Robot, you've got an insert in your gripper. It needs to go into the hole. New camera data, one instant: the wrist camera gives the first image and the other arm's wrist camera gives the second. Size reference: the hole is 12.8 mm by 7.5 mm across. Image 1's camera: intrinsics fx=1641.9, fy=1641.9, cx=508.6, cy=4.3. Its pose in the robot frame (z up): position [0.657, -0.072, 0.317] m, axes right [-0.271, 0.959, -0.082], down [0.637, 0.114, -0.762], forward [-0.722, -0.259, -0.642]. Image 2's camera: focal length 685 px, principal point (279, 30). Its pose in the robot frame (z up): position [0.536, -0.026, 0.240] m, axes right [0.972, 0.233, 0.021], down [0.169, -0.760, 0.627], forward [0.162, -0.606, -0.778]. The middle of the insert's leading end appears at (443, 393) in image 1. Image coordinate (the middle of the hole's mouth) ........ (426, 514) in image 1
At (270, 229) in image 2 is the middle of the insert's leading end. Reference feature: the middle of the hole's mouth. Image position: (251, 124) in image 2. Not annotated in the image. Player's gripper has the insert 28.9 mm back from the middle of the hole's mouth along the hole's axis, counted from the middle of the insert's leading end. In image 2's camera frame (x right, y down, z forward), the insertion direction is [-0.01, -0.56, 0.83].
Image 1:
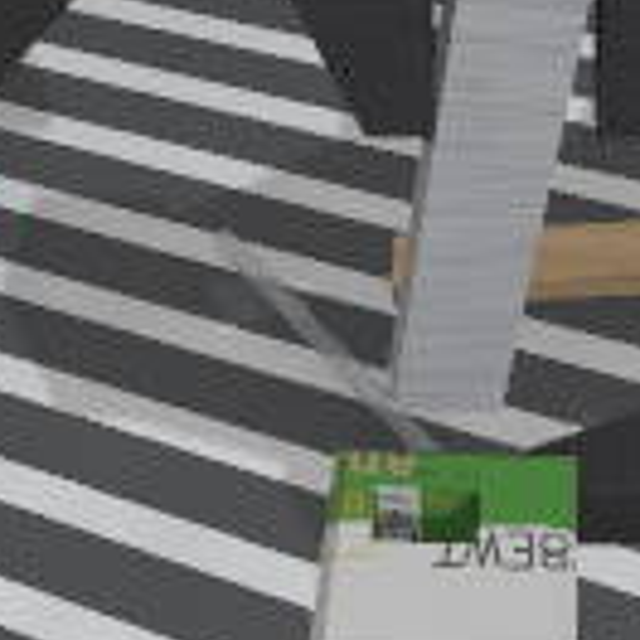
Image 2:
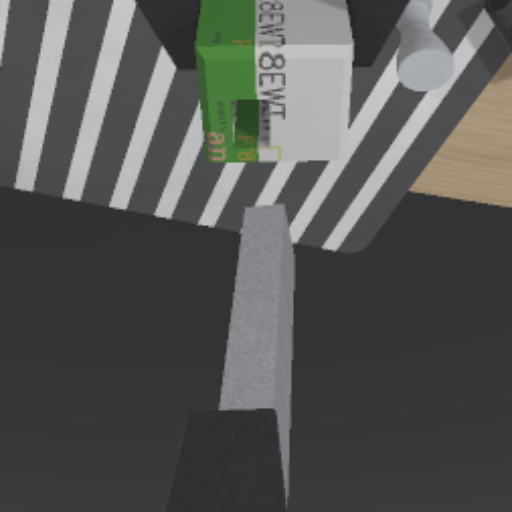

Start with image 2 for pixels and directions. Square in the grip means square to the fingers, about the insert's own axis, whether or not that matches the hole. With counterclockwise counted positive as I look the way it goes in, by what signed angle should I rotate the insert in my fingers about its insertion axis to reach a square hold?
-7°

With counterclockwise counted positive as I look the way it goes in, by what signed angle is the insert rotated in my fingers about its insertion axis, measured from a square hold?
7°

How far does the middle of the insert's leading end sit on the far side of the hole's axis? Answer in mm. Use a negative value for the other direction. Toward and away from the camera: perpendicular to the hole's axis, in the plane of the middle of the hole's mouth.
-3.2

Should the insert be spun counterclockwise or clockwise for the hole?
Clockwise

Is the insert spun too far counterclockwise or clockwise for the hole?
Counterclockwise

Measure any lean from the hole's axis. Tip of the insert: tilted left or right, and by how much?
Right by 3°

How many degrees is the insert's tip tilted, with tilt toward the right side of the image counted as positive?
3°

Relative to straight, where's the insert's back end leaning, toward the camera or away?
It's leaning toward the camera.
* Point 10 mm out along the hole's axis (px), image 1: (423, 465)
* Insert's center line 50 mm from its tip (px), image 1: (510, 27)
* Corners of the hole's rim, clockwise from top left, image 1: (376, 485), (481, 488), (478, 543), (370, 540)
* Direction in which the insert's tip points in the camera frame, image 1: [-0.14, 0.79, 0.60]
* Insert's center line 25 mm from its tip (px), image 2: (260, 363)
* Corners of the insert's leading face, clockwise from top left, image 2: (251, 207), (280, 204), (289, 251), (261, 253)
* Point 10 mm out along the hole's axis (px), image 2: (250, 160)
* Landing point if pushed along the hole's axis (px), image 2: (270, 112)
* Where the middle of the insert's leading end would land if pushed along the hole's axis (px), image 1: (449, 543)
